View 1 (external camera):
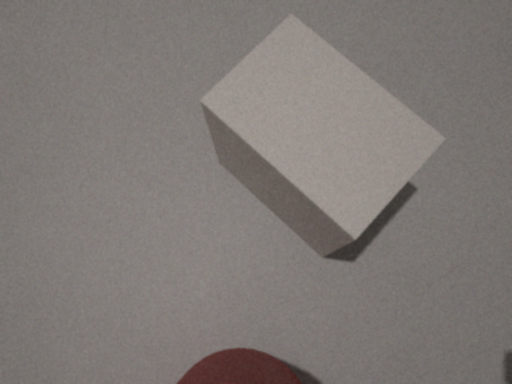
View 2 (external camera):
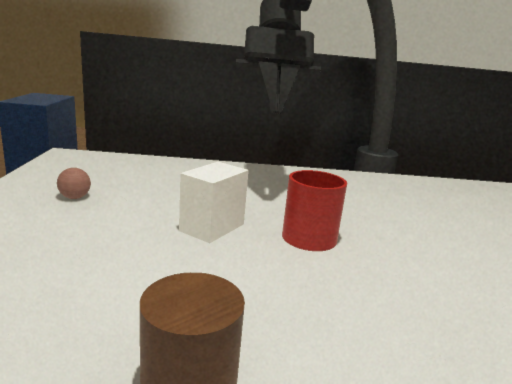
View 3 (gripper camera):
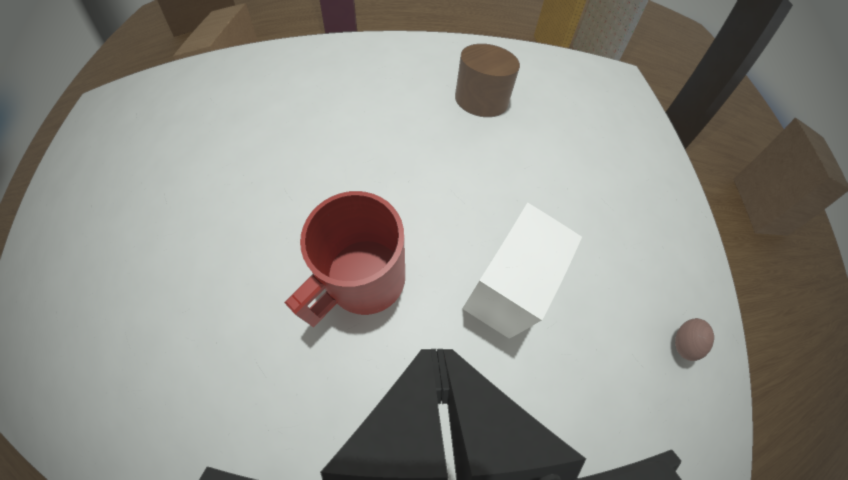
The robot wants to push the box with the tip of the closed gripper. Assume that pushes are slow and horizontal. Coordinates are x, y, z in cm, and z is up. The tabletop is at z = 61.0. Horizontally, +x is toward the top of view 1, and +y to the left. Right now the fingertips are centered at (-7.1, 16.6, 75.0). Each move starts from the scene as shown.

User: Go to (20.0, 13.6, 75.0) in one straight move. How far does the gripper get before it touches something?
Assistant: All the way

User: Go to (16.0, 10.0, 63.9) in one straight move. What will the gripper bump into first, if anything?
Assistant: Nothing

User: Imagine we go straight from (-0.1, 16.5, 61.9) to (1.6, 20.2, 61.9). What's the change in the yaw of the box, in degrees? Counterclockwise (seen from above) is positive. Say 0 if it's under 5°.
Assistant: 11

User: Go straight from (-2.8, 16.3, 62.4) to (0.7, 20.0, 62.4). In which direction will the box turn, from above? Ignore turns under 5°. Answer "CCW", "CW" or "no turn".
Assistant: CCW

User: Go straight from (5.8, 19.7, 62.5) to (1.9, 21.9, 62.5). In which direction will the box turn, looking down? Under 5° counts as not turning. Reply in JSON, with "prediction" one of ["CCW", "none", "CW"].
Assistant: {"prediction": "none"}
